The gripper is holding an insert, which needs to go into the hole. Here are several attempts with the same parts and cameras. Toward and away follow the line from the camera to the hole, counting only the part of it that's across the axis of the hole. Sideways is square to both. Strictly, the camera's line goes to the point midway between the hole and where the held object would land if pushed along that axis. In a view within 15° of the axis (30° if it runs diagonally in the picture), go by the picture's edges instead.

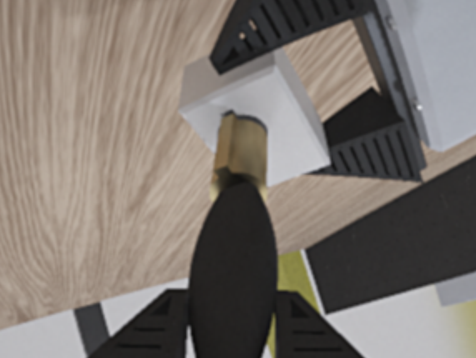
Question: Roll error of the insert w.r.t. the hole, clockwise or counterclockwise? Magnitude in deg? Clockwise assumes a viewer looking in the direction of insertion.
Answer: Clockwise, 1.8 degrees

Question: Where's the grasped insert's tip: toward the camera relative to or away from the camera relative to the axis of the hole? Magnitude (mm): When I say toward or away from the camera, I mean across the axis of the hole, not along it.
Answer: 0.0 mm

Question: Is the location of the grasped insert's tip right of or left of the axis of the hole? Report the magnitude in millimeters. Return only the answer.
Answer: 0.0 mm

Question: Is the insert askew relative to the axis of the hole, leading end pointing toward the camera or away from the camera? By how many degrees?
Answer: Away, 4.2 degrees

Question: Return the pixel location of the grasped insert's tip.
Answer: (242, 139)

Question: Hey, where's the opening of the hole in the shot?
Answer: (242, 134)

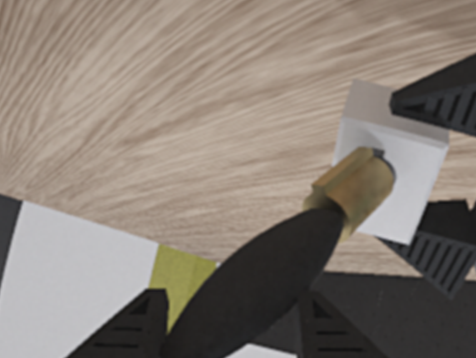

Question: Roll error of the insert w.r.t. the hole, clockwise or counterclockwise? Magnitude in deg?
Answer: Counterclockwise, 24.8 degrees

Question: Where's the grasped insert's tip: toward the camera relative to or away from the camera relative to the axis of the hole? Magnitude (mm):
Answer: Toward, 2.6 mm

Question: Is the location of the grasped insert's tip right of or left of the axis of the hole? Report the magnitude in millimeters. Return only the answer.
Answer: Right, 0.2 mm

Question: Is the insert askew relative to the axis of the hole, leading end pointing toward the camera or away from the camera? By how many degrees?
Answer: Away, 3.3 degrees

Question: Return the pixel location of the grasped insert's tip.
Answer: (371, 177)

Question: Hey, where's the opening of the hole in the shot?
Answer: (371, 175)

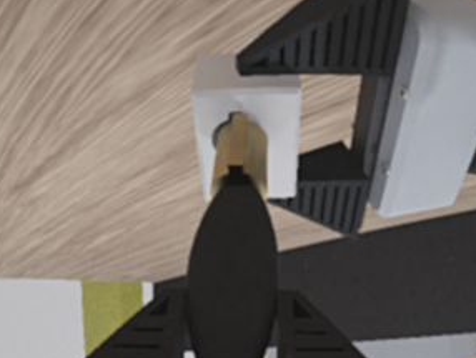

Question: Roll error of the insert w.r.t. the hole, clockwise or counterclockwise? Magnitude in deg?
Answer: Counterclockwise, 2.3 degrees

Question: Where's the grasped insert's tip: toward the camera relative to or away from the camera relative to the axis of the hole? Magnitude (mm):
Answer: Toward, 1.3 mm

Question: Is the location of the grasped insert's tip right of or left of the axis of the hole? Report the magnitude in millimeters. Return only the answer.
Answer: Right, 2.1 mm

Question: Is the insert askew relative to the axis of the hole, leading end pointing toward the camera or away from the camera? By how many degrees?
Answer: Toward, 0.4 degrees

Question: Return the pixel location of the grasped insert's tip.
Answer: (243, 139)

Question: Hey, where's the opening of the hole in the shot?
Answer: (236, 139)

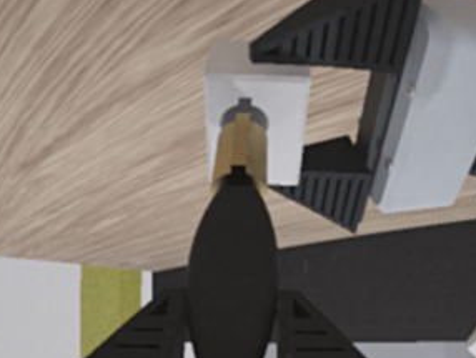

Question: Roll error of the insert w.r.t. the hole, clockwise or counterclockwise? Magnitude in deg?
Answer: 0.0 degrees

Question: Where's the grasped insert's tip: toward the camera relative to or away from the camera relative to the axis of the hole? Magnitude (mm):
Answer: 0.0 mm

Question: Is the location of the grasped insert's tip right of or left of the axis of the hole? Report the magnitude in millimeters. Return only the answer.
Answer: 0.0 mm

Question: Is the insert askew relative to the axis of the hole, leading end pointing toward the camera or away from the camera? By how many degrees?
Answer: 0.0 degrees

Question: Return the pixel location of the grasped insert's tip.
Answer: (243, 139)

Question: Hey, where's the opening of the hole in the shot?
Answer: (244, 124)

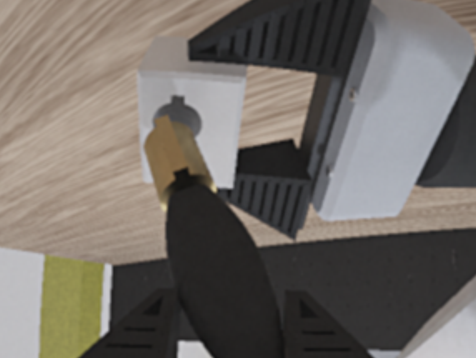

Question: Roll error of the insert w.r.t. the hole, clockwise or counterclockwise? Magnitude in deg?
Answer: Counterclockwise, 13.0 degrees

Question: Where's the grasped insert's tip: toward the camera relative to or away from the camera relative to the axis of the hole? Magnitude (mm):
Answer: Away, 1.7 mm

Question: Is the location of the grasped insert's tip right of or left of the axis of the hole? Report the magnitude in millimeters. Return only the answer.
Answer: Left, 1.1 mm

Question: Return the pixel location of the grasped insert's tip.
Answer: (168, 141)

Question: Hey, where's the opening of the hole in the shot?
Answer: (177, 123)

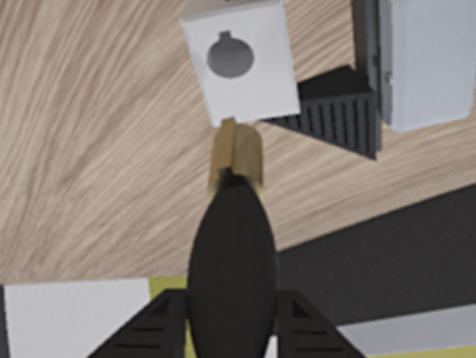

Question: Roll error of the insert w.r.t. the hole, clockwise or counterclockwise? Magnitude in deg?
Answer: Counterclockwise, 4.9 degrees

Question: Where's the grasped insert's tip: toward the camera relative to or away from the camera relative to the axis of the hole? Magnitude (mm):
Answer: Away, 17.0 mm

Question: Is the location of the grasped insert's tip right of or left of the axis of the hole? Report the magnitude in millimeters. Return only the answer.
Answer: Right, 4.6 mm

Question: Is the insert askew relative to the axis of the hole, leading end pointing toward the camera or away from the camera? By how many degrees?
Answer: Away, 1.0 degrees

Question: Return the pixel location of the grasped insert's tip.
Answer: (237, 142)

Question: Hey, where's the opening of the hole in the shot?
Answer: (230, 58)

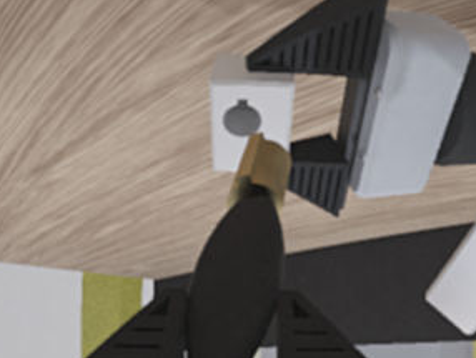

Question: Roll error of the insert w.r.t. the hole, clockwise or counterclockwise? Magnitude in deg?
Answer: Counterclockwise, 20.5 degrees

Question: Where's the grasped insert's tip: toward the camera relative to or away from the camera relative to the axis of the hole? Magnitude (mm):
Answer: Toward, 11.4 mm

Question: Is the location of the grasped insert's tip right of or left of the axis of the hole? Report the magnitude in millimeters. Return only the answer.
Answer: Right, 9.5 mm

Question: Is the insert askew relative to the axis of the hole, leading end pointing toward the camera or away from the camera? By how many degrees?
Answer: Away, 4.8 degrees

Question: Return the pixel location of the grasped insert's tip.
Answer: (266, 159)

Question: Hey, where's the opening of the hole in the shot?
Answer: (242, 121)

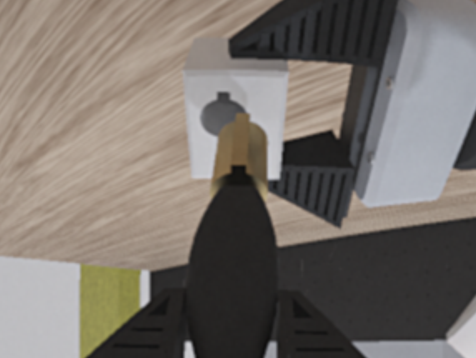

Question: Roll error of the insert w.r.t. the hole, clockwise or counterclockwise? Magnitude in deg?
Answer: 0.0 degrees

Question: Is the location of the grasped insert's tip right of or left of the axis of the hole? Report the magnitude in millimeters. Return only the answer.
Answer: Right, 6.8 mm

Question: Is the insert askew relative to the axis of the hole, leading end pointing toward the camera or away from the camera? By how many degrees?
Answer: 0.0 degrees

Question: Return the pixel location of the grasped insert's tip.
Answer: (243, 139)

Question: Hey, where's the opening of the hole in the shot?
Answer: (223, 119)
